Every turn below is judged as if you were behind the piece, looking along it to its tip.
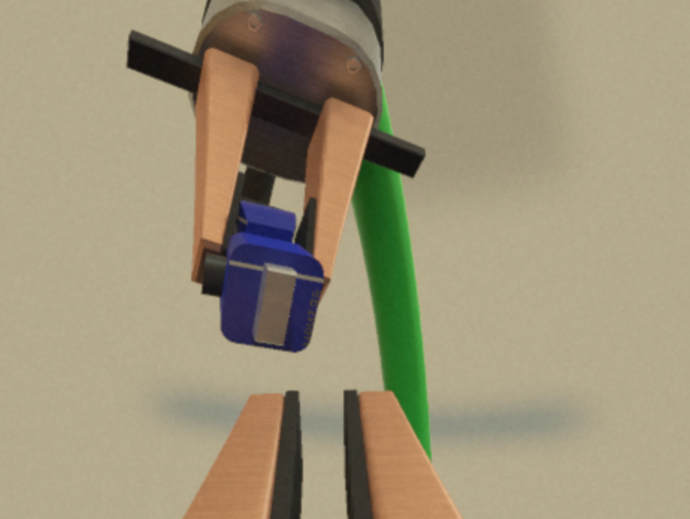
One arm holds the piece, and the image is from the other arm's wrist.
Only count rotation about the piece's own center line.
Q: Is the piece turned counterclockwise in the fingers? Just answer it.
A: No
